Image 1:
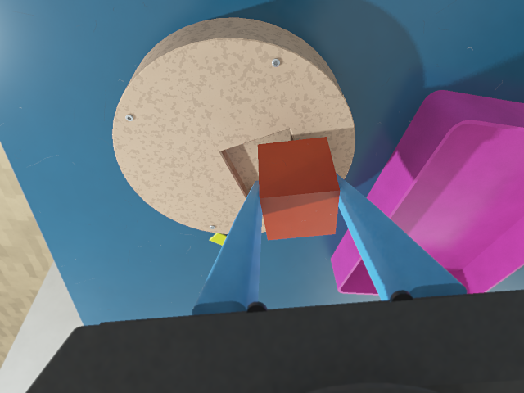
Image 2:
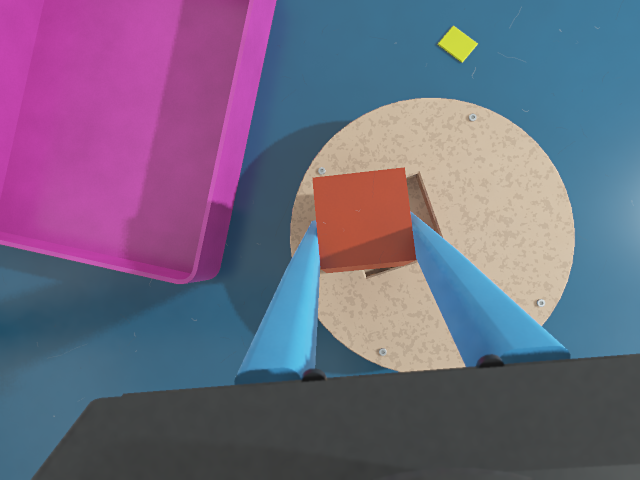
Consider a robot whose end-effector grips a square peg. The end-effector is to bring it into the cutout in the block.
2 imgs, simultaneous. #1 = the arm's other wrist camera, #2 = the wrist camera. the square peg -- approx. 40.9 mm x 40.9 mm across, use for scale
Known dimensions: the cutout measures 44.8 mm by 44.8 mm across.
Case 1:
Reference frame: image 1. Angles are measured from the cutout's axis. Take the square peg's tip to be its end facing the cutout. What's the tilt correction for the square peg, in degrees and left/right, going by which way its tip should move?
2° left
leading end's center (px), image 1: [293, 165]
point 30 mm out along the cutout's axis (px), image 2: [397, 220]
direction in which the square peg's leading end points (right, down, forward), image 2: [0.08, 0.13, 0.99]
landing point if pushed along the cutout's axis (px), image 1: [292, 161]

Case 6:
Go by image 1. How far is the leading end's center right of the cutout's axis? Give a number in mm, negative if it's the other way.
17

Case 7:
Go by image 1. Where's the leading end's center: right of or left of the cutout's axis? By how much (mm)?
right, 17 mm

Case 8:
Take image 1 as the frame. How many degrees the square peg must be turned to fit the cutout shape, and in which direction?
13° counterclockwise

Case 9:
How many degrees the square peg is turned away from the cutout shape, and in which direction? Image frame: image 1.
13° clockwise

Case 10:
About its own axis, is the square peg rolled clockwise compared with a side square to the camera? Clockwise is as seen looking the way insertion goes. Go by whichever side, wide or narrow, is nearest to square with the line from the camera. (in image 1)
yes
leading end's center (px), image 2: [360, 231]
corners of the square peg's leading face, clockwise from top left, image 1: [257, 144], [326, 136], [324, 182], [265, 188]
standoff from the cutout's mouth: 3 mm

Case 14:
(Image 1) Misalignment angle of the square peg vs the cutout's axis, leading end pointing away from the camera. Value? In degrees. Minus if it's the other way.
-5

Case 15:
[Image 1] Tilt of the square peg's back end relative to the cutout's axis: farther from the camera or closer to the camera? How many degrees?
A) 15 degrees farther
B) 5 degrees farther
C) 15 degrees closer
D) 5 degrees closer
B

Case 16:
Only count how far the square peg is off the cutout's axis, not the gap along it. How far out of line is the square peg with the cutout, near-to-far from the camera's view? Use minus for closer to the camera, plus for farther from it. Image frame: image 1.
-2 mm

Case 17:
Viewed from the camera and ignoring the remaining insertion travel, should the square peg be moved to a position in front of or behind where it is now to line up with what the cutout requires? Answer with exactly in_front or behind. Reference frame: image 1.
behind
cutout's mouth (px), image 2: [392, 225]
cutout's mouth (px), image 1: [266, 167]
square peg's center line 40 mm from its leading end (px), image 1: [300, 215]
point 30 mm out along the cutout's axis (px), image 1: [269, 200]
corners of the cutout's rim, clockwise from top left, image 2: [340, 200], [418, 173], [445, 251], [366, 277]
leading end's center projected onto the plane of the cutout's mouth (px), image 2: [360, 232]
